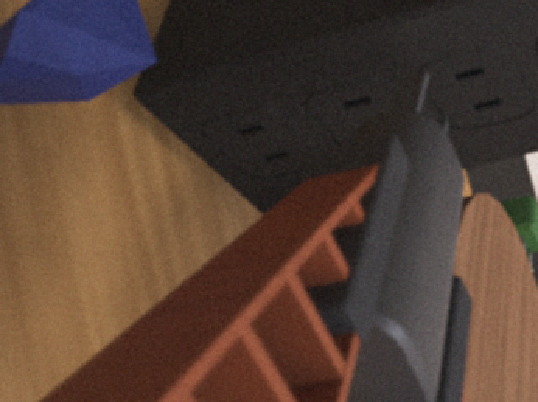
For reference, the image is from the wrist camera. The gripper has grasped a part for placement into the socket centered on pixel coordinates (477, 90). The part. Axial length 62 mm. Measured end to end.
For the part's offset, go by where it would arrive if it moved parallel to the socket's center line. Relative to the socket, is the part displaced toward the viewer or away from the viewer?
Toward the viewer
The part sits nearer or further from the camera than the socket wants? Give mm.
Nearer, 6.6 mm.
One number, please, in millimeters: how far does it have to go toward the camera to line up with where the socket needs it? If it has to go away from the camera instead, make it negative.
-6.6 mm
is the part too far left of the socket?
yes
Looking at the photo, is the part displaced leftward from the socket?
Yes
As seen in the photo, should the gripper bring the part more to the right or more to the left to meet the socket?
It should bring it more to the right.
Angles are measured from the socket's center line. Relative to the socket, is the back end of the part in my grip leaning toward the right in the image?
No
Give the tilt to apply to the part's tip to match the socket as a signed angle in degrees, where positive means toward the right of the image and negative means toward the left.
-7°
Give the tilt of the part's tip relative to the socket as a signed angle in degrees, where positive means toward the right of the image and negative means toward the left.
+7°
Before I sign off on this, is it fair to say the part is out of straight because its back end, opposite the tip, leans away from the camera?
No
